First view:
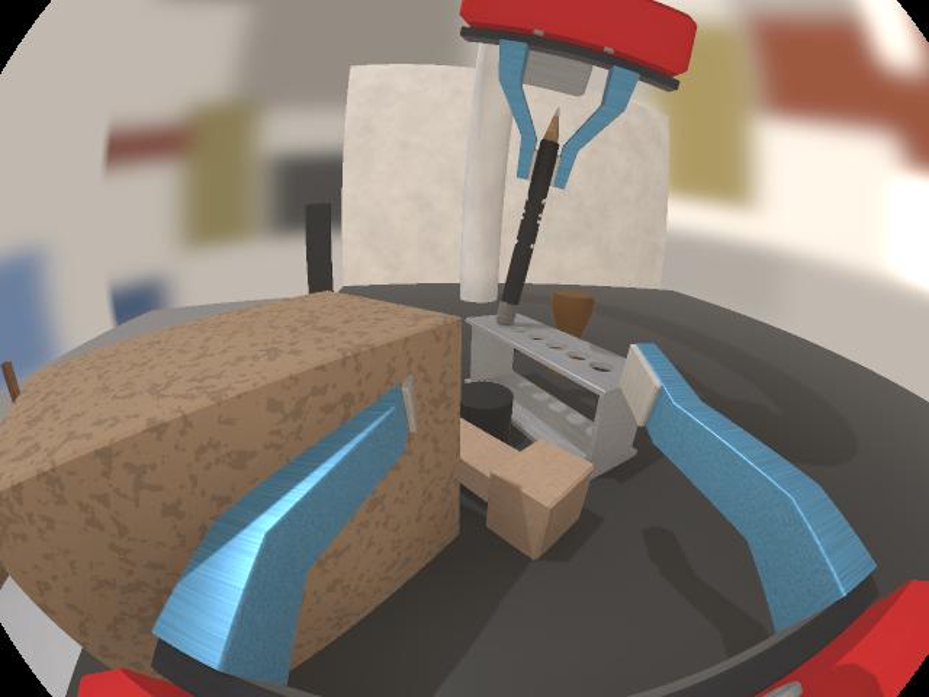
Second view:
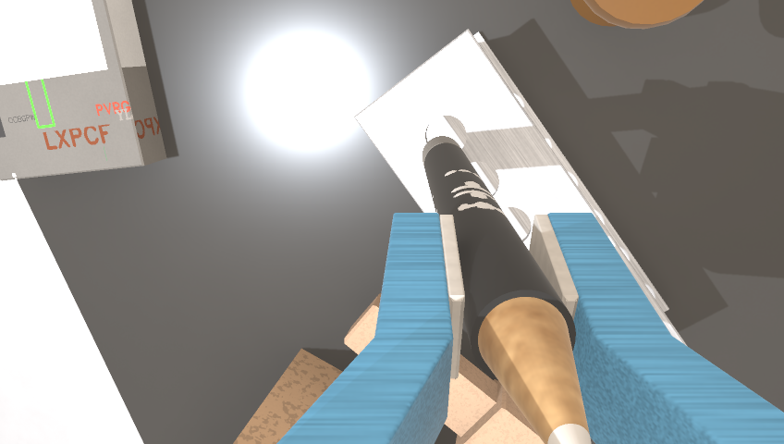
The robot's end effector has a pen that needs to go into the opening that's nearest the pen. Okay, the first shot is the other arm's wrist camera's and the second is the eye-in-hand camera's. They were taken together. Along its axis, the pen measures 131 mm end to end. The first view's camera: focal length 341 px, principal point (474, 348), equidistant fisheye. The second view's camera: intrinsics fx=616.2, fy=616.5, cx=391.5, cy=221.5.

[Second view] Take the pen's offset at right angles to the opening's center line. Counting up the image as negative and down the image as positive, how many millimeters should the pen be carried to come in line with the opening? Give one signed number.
-5.1 mm
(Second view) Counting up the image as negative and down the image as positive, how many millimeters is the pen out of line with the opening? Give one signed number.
+5.1 mm
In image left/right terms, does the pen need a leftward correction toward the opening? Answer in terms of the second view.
No
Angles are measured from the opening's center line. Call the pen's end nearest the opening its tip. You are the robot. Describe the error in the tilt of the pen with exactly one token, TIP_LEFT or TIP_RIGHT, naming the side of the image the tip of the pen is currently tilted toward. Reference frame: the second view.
TIP_LEFT
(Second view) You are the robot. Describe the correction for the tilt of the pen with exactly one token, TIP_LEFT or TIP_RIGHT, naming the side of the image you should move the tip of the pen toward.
TIP_RIGHT
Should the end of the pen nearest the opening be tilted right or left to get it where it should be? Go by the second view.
right
